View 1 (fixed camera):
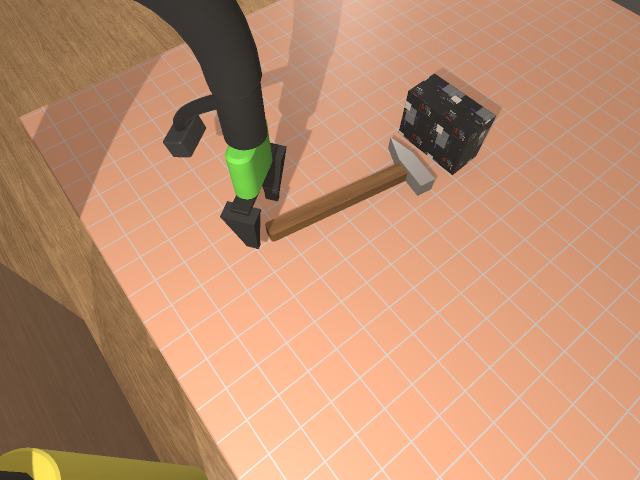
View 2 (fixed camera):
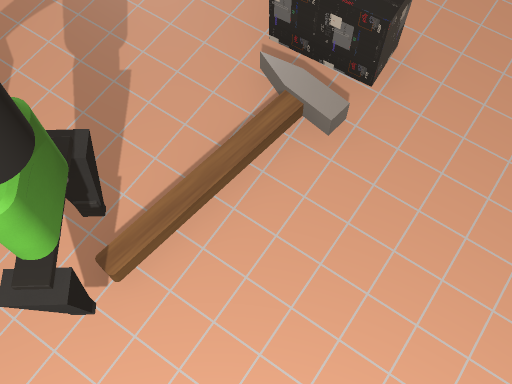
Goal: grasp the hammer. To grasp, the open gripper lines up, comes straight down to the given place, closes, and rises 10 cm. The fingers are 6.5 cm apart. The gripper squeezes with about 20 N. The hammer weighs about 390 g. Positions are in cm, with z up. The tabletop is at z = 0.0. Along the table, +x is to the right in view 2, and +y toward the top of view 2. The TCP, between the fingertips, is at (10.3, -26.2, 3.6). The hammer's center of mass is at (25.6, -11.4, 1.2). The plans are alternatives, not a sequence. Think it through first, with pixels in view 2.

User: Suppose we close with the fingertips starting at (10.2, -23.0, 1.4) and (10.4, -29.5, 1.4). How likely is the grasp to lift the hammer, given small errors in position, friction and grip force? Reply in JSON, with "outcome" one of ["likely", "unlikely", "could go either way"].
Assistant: Open fingertips: (101, 227) and (93, 310)
Their height above the table: 1.4 cm
Way in: clear.
The fingers overlap it by 0.4 cm from their tips.
They only catch its edge, so the first finger pushes it aside.
Answer: {"outcome": "unlikely"}

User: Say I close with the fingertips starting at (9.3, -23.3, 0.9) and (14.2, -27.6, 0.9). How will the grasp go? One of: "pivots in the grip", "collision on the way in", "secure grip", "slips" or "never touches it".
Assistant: Open fingertips: (91, 233) and (148, 286)
Their height above the table: 0.9 cm
Way in: clear.
The fingers overlap it by 0.9 cm from their tips.
Width at the pads: 2.1 cm
Once gripped, the pads press on it head-on.
Weight: about 390 g
Center of mass: (293, 105), 19.7 cm horizontally from the middle of where it's gripped
That's more twist than the pads can resist.
Answer: pivots in the grip

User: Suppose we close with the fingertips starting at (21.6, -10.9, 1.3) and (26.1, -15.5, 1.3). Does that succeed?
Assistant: Open fingertips: (247, 99) and (301, 145)
Their height above the table: 1.3 cm
Way in: clear.
The fingers overlap it by 0.5 cm from their tips.
Width at the pads: 2.1 cm
Once gripped, the pads press on it head-on.
Weight: about 390 g
Center of mass: (293, 105), 2.5 cm horizontally from the middle of where it's gripped
The pads can hold that.
Answer: Yes.

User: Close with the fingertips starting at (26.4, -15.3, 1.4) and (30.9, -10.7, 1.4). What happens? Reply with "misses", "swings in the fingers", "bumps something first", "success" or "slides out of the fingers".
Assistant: Open fingertips: (304, 141) and (354, 95)
Their height above the table: 1.4 cm
Way in: clear.
The fingers overlap it by 1.0 cm from their tips.
Width at the pads: 2.4 cm
Once gripped, the pads press on it head-on.
Weight: about 390 g
Center of mass: (293, 105), 3.7 cm horizontally from the middle of where it's gripped
The pads can hold that.
Answer: success
